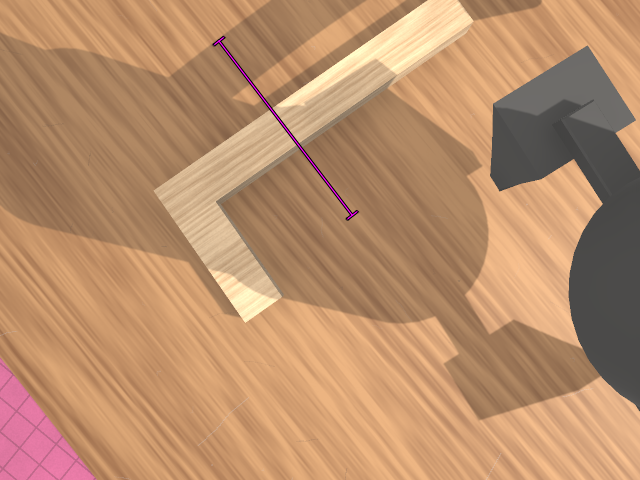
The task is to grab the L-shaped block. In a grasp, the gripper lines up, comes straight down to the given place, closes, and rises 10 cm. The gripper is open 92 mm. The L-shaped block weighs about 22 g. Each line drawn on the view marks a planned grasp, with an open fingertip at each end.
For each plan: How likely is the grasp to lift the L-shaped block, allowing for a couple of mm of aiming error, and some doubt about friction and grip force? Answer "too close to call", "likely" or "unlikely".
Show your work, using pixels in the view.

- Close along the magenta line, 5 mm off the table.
Open fingertips: (219, 41) and (352, 215)
Way in: clear.
The fingers overlap it by 6 mm from their tips.
Width at the pads: 17 mm
Once gripped, the pads press on it head-on.
Weight: about 22 g
Center of mass: (295, 146), 8 mm horizontally from the middle of where it's gripped
The pads can hold that.
Answer: likely
